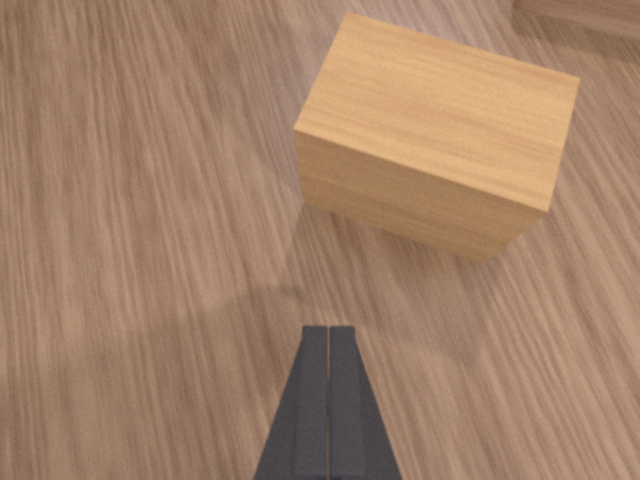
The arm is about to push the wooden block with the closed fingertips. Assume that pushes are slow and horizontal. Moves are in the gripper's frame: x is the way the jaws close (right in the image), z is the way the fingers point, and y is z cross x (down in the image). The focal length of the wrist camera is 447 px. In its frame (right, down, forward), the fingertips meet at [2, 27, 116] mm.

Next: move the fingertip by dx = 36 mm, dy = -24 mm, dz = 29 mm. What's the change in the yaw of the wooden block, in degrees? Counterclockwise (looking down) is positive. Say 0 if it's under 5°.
21

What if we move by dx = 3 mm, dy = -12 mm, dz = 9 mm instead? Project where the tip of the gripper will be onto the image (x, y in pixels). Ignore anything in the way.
[338, 285]
